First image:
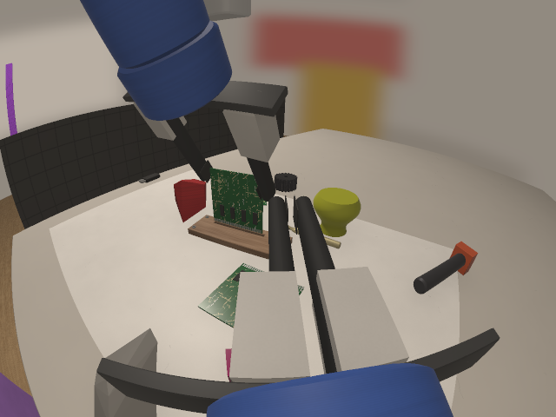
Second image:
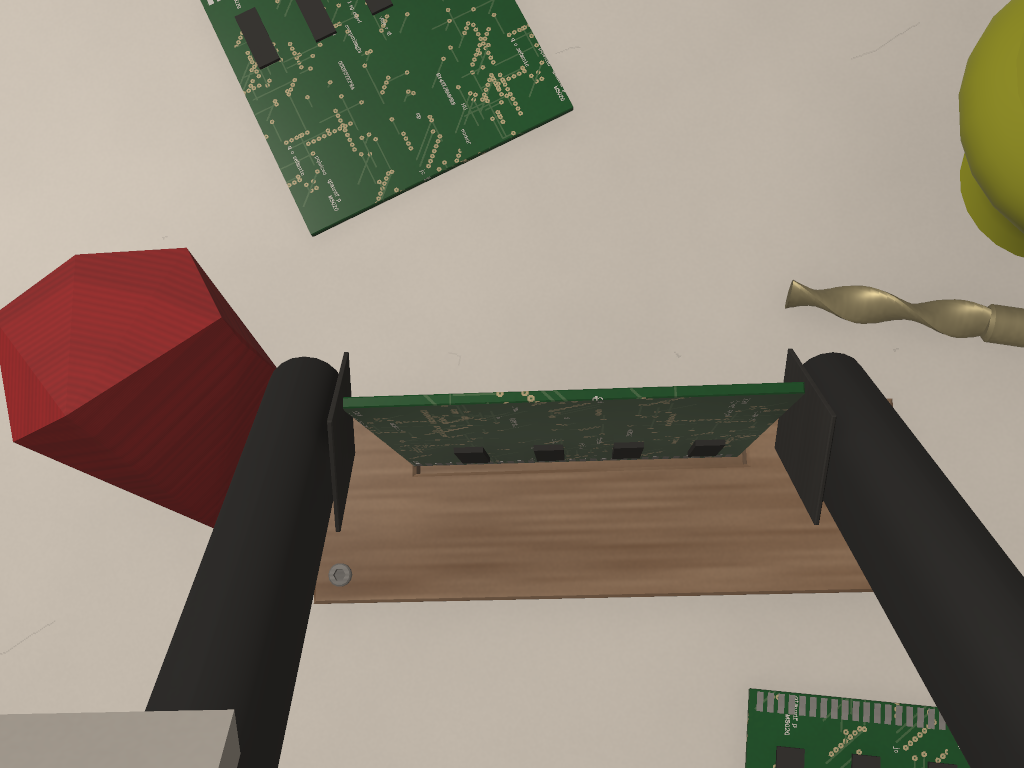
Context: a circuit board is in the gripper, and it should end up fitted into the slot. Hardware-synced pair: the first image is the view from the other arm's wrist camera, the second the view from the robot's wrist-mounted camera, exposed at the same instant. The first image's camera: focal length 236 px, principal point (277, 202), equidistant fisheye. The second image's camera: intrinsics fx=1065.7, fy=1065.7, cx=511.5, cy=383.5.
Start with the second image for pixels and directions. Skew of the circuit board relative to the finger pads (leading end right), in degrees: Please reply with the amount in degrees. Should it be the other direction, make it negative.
6
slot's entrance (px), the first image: (238, 228)
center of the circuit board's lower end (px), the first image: (237, 226)
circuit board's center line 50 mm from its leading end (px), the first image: (235, 185)
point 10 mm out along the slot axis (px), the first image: (237, 220)
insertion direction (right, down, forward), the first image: [-0.04, 0.90, 0.44]
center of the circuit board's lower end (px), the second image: (574, 457)
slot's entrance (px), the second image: (579, 459)
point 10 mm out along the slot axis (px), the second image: (579, 452)
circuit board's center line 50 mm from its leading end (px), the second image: (571, 414)
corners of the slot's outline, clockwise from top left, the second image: (415, 454), (746, 444), (747, 463), (415, 473)
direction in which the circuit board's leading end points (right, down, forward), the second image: [0.07, 0.20, 0.98]
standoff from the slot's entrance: 2.1 mm
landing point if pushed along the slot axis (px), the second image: (574, 459)
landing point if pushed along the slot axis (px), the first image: (237, 228)

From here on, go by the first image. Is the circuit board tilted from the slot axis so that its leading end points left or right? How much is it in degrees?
0°

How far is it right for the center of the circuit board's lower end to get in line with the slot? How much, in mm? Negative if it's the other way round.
0.9
